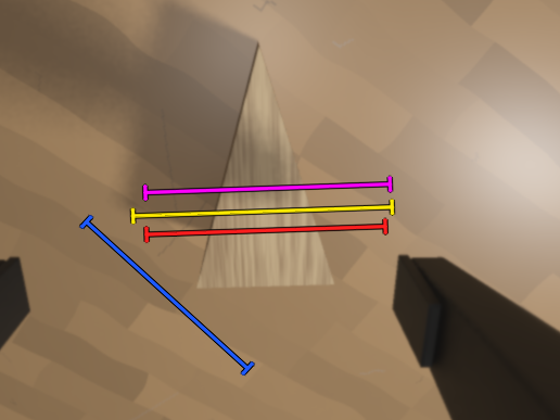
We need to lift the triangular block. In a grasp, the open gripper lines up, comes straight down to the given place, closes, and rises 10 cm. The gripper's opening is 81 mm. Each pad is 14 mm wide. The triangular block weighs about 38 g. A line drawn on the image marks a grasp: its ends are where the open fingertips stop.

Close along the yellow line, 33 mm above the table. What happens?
It's held firmly, and lifts cleanly.
